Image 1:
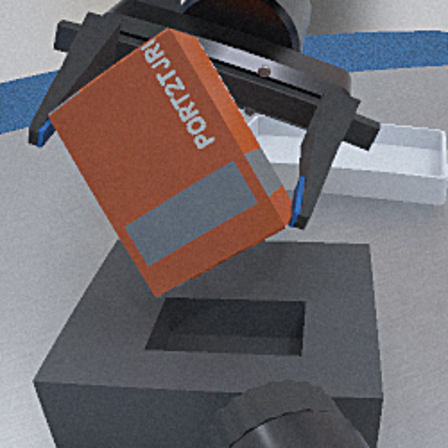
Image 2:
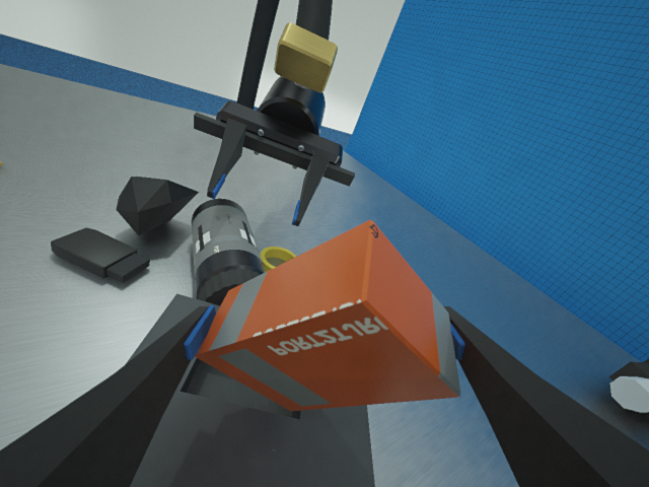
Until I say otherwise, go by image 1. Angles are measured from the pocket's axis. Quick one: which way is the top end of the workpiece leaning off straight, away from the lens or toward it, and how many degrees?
Away from the lens, 23°
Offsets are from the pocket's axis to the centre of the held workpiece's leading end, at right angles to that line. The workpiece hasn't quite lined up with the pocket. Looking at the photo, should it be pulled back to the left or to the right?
It should be pulled back to the left.
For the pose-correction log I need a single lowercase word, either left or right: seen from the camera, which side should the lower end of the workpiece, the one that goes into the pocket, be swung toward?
left
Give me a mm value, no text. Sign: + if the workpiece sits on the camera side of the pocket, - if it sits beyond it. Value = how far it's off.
-5.7
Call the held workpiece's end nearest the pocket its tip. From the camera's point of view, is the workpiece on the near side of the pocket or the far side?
The far side.
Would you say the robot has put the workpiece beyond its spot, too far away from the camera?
Yes
